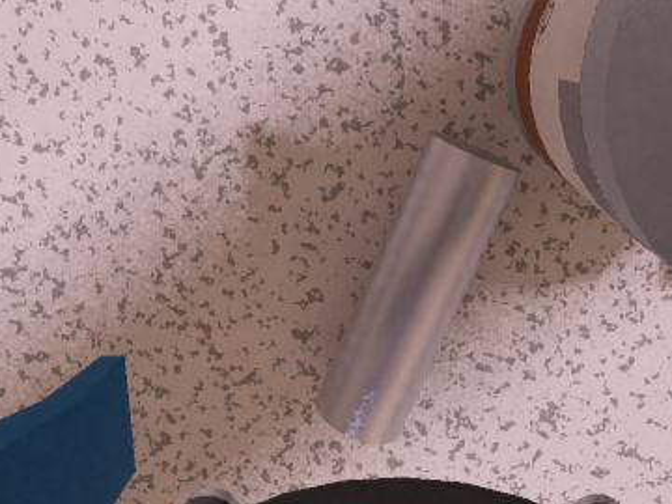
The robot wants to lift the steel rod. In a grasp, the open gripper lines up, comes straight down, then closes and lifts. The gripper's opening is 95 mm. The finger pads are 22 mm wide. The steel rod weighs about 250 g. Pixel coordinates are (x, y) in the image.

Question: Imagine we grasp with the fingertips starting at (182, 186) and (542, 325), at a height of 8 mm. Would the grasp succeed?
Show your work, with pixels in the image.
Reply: Way in: clear.
The fingers overlap it by 16 mm from their tips.
Width at the pads: 22 mm
Once gripped, the pads press on it head-on.
Weight: about 250 g
Center of mass: (414, 289), 2 mm horizontally from the middle of where it's gripped
The pads can hold that.
Answer: Yes
